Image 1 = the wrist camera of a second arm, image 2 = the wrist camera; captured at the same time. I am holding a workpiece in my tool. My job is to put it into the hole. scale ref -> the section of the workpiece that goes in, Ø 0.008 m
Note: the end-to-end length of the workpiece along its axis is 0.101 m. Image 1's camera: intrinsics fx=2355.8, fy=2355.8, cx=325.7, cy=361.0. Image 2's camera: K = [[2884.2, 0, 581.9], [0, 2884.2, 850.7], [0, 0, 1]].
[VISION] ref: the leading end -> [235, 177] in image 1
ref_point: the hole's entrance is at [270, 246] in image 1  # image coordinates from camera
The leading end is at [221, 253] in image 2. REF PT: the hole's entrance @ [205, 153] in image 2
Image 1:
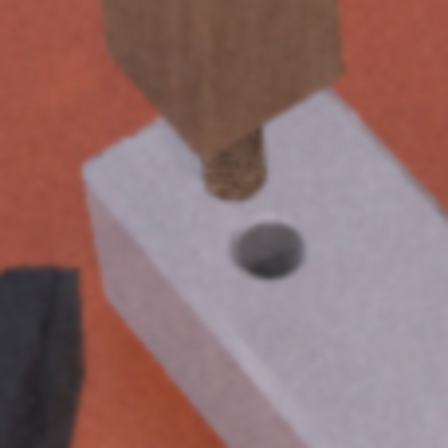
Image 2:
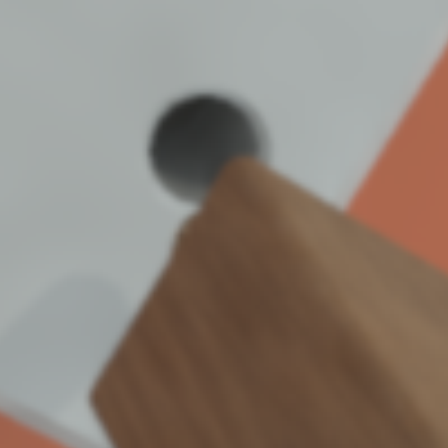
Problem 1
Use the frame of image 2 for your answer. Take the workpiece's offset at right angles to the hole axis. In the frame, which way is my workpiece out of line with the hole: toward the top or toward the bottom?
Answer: bottom
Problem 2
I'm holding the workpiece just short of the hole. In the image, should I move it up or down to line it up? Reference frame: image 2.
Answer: up
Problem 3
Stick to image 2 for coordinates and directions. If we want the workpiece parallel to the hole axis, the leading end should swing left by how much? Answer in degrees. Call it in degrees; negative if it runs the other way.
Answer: 0.0
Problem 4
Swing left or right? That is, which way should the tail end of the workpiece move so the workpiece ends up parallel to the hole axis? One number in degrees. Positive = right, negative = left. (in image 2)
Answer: 0.0
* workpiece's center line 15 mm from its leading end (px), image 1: [228, 103]
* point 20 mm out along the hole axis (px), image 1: [263, 153]
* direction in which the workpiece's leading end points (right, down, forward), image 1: [0.02, 0.51, 0.86]
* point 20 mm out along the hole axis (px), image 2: [256, 225]
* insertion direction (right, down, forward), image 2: [-0.29, -0.46, 0.84]
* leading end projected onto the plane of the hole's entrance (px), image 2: [194, 211]
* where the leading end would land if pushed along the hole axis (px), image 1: [239, 229]
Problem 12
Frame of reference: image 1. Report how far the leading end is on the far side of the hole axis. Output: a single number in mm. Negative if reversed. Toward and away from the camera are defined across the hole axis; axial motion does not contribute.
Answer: 2.9
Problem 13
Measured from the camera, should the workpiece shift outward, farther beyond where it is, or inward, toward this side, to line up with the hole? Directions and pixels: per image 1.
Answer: Inward
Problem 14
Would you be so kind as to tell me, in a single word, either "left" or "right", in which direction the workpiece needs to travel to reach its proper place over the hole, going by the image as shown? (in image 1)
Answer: right
